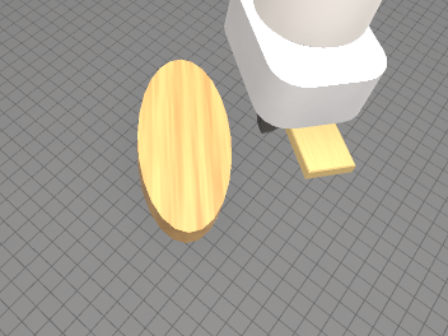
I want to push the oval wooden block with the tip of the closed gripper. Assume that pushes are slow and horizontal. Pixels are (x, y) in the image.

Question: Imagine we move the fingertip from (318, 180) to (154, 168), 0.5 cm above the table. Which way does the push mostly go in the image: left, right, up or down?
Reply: left

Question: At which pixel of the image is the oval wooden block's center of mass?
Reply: (183, 142)

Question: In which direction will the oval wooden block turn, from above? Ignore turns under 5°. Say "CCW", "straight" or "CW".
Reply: CW
